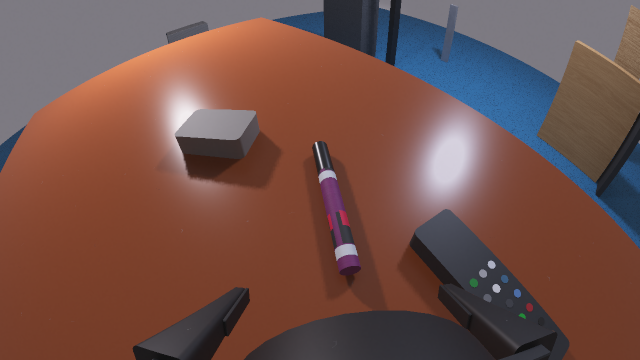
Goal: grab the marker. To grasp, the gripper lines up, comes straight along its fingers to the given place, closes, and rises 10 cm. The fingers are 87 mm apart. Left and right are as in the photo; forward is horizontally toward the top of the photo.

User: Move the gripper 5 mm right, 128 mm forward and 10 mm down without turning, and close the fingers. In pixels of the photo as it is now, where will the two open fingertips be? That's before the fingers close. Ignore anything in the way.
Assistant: [286, 137] and [396, 137]

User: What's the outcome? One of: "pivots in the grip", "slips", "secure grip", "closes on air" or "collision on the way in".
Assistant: closes on air
